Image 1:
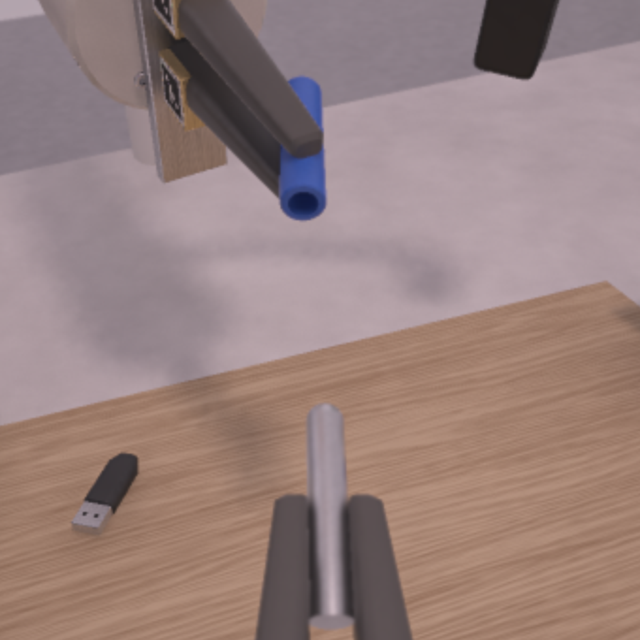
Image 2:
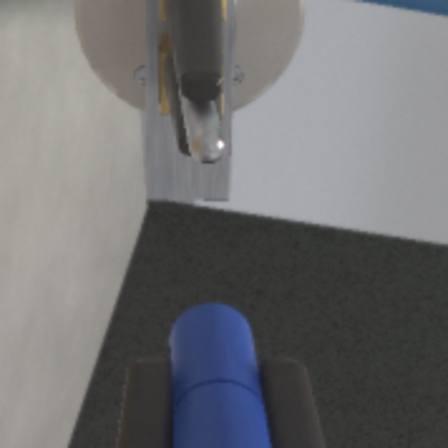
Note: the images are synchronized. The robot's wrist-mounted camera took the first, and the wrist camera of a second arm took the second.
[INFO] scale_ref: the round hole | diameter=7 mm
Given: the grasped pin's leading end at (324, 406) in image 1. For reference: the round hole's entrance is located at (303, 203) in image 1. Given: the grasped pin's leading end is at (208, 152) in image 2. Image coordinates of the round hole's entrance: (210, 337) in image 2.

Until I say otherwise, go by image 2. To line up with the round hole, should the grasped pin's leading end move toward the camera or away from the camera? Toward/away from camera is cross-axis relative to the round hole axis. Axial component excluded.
Away
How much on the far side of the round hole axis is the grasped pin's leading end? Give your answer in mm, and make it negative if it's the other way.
-3
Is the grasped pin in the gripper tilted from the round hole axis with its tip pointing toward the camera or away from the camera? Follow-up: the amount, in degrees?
0 deg
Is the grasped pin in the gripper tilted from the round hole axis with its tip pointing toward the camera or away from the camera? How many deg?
0 deg
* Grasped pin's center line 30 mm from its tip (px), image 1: (329, 567)
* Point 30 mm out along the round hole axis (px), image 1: (304, 301)
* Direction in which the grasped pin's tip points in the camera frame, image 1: [0.00, -0.81, 0.59]
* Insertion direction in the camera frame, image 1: [0.00, -0.79, 0.62]
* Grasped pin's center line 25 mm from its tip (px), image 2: (198, 106)
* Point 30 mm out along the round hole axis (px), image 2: (200, 236)
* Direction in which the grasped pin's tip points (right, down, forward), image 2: [0.03, 0.39, -0.92]
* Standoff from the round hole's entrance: 58 mm
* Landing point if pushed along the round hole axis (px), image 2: (232, 317)
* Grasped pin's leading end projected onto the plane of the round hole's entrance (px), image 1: (317, 194)
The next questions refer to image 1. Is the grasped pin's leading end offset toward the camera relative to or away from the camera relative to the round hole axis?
Toward
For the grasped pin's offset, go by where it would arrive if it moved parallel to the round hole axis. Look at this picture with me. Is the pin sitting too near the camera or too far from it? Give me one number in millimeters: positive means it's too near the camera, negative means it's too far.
+3 mm
